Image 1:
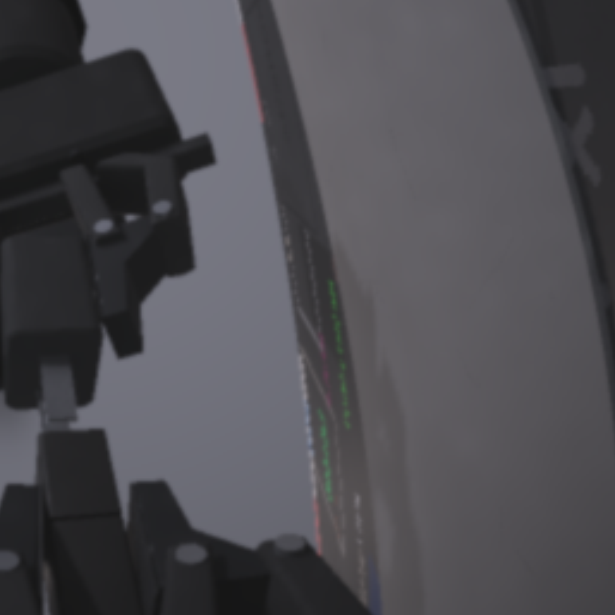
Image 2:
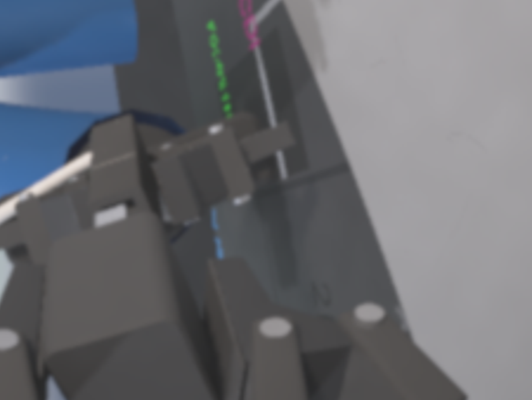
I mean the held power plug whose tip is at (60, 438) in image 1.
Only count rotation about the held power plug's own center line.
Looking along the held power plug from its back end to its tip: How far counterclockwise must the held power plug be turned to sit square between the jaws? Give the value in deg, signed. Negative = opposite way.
-21
